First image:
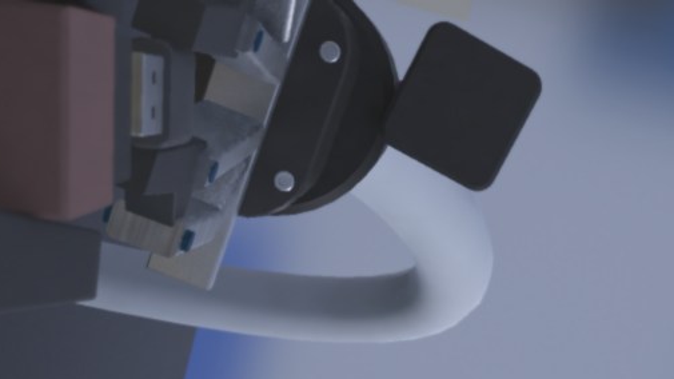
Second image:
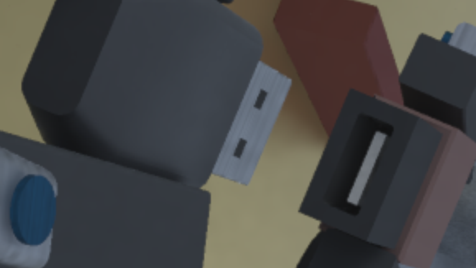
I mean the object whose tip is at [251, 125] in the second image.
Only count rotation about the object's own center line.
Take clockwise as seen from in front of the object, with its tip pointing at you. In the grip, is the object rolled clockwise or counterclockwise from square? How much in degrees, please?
Counterclockwise, 16 deg
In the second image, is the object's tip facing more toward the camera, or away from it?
Away
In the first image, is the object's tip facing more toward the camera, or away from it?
Toward
